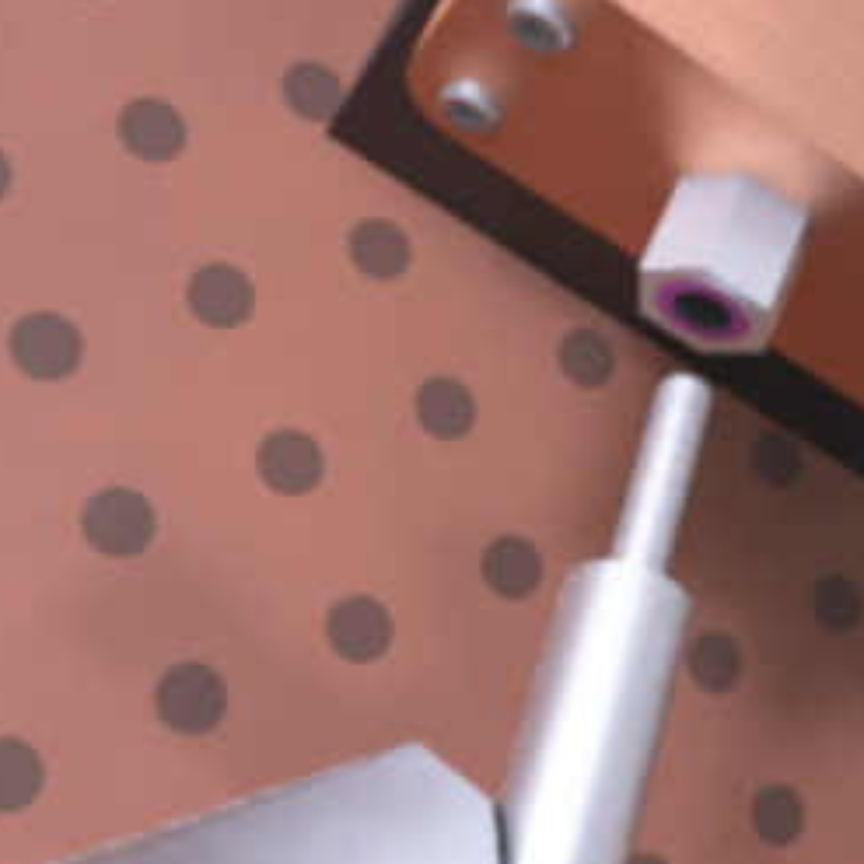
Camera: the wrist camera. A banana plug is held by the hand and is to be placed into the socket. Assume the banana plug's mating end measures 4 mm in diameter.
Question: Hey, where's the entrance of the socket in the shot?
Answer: (702, 311)

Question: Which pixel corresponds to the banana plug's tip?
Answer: (687, 387)

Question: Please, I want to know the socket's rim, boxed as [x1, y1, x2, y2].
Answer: [671, 290, 733, 330]

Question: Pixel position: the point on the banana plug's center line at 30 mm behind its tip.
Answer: (584, 757)

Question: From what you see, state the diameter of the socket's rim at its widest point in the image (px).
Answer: 66 px

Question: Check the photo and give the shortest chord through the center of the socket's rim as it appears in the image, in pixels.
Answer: 34 px

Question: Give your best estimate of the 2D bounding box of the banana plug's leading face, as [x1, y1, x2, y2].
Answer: [668, 375, 706, 399]

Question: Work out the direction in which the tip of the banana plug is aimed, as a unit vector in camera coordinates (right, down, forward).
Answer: [0.26, -0.84, 0.48]

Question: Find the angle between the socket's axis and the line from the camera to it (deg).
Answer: 59 degrees

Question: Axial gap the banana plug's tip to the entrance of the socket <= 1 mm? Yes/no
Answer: no

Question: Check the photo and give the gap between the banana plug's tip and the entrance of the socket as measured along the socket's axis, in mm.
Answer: 4.1 mm

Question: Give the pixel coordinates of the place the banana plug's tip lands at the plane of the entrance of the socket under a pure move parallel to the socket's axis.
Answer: (706, 342)

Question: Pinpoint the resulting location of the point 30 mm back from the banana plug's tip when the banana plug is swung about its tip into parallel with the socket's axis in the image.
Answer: (527, 758)

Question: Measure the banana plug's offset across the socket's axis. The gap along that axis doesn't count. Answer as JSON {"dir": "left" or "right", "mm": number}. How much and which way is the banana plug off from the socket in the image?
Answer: {"dir": "right", "mm": 1.2}

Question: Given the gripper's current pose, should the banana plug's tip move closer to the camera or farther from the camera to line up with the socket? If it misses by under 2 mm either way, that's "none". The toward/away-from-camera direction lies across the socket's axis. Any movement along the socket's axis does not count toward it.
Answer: closer

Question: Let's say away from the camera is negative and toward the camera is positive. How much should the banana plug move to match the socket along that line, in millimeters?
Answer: +3.9 mm

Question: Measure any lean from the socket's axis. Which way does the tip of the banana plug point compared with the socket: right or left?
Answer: Left

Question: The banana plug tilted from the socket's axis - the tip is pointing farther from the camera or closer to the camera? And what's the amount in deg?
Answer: farther, 9 degrees

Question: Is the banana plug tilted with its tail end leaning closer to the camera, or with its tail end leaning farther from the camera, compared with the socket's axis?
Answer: closer

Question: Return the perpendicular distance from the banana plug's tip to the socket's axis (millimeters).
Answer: 4.1 mm
